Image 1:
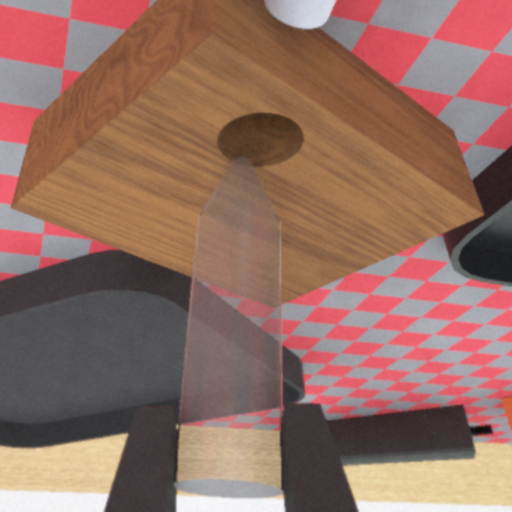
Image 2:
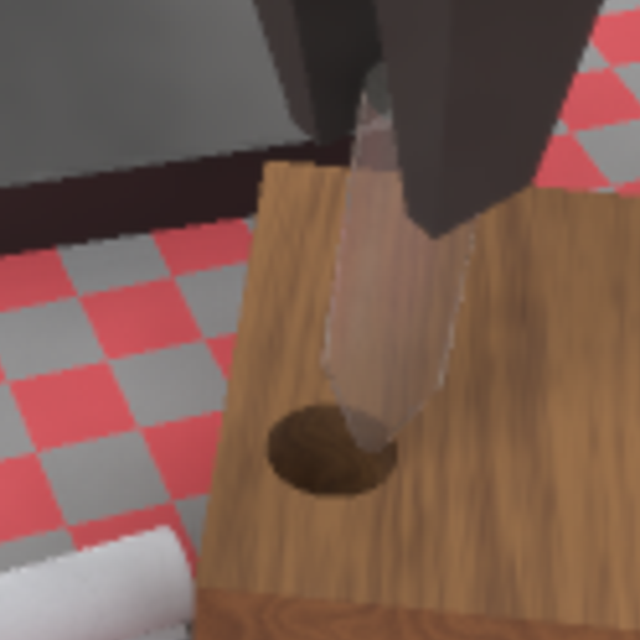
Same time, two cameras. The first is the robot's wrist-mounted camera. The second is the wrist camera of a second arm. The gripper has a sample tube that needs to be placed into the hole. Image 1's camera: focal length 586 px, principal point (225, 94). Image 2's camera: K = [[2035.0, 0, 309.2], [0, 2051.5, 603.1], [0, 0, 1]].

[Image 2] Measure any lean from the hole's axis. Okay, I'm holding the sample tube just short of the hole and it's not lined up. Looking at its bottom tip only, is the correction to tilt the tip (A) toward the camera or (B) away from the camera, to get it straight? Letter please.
A
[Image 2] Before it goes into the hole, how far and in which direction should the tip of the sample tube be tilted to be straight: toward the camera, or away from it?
2° toward the camera
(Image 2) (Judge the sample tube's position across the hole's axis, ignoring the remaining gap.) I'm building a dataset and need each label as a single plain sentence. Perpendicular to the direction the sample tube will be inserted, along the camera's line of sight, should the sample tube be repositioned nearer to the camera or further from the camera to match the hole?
It should be repositioned further from the camera.
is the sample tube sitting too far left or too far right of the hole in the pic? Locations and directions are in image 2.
too far right
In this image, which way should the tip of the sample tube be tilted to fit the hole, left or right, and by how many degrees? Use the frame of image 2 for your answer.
Right, 3 degrees
